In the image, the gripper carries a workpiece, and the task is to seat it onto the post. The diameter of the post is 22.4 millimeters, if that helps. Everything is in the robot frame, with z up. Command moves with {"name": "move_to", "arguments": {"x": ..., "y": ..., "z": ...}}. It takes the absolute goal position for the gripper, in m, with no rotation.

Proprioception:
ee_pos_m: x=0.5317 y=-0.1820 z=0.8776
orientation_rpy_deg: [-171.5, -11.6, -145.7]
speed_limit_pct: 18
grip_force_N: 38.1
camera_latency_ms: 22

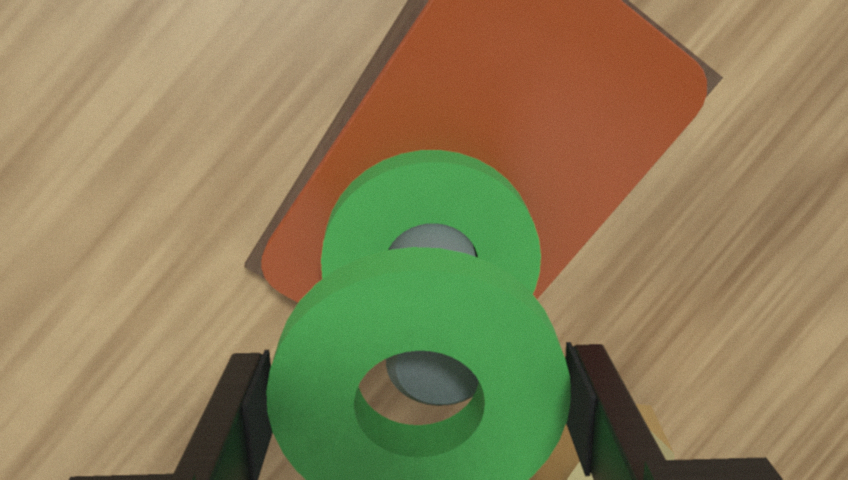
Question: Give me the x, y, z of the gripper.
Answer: x=0.5317 y=-0.1820 z=0.8776
